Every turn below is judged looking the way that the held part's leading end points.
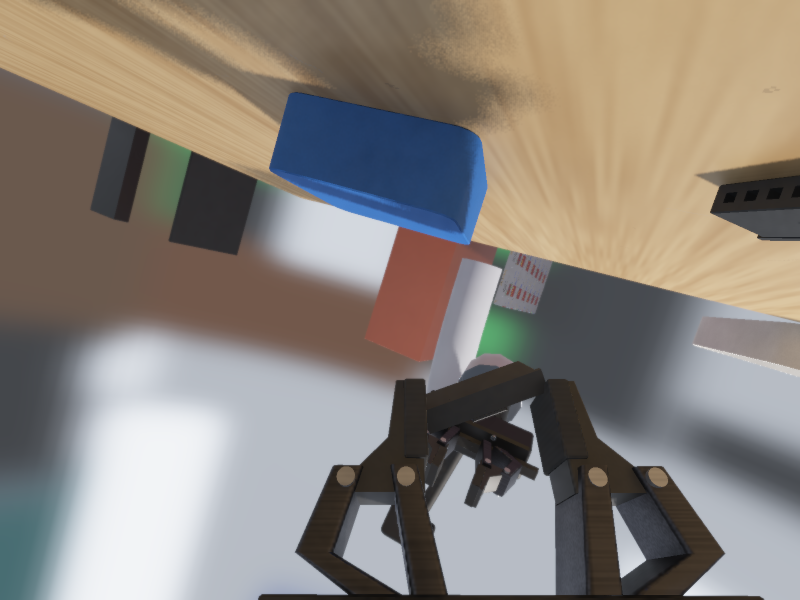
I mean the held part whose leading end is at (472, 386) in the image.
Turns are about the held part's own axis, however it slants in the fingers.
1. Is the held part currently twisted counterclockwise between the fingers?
yes
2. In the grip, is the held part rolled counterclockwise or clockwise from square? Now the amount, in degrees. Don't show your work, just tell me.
20 degrees counterclockwise
